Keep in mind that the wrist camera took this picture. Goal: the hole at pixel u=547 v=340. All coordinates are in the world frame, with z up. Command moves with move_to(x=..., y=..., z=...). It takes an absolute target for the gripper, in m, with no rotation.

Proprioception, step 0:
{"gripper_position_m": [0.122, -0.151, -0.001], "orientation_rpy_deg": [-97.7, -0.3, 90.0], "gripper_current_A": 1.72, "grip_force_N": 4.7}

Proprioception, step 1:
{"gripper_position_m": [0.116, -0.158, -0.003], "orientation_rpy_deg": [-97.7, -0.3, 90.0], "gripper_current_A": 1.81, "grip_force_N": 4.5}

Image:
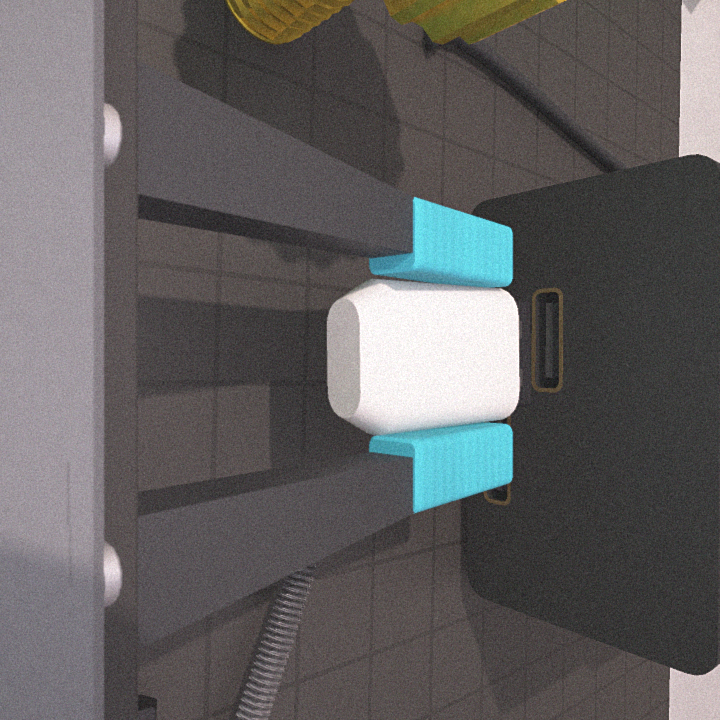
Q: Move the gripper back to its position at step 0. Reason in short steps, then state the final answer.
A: Now at [0.116, -0.158, -0.003]
Move by [0.006, 0.007, 0.002]
x: 0.116 + 0.006 = 0.122
y: -0.158 + 0.007 = -0.151
z: -0.003 + 0.002 = -0.001
Answer: move_to(x=0.122, y=-0.151, z=-0.001)
